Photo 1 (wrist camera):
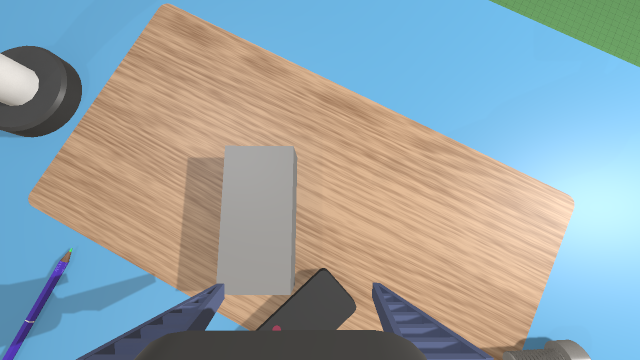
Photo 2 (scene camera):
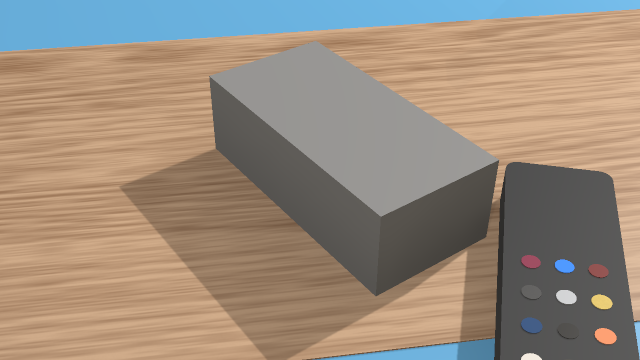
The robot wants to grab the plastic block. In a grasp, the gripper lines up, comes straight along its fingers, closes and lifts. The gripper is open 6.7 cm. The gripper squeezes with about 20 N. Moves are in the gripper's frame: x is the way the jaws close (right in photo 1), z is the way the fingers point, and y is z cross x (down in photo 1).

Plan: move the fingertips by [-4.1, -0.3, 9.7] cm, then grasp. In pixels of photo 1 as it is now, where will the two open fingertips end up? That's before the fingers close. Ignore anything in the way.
[213, 228] and [297, 227]

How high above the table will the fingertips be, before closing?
4.6 cm

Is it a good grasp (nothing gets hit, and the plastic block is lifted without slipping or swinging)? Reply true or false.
false

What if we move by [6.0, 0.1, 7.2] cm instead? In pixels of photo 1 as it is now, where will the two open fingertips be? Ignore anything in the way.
[342, 242] and [437, 242]

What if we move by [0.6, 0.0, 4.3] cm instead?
[258, 256] and [369, 256]

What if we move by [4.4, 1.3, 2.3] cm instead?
[320, 292] and [444, 292]

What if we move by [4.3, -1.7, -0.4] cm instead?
[318, 256] and [472, 255]
